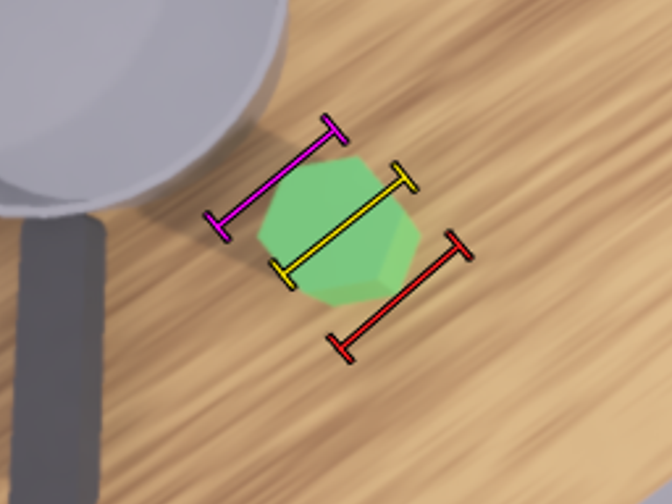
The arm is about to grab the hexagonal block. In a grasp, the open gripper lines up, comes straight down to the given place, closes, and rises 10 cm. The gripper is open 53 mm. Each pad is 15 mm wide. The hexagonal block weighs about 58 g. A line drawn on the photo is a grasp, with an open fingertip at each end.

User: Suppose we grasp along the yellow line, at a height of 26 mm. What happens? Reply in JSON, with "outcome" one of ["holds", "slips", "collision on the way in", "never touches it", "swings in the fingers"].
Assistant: {"outcome": "holds"}
